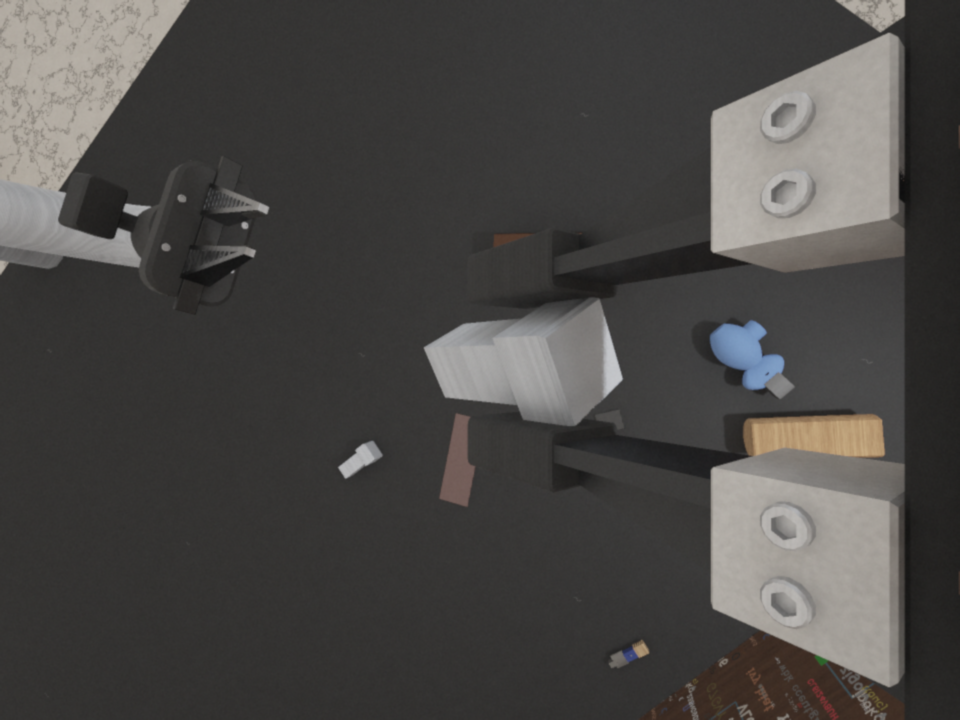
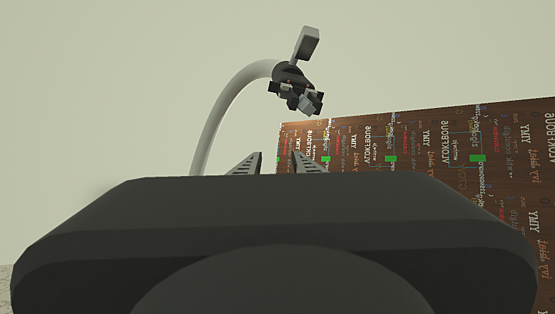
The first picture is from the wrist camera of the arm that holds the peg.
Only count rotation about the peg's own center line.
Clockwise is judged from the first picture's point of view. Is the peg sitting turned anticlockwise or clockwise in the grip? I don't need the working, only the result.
anticlockwise
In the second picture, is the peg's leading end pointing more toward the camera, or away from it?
toward
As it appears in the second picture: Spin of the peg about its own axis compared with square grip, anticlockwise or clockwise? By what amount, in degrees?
clockwise, 27°
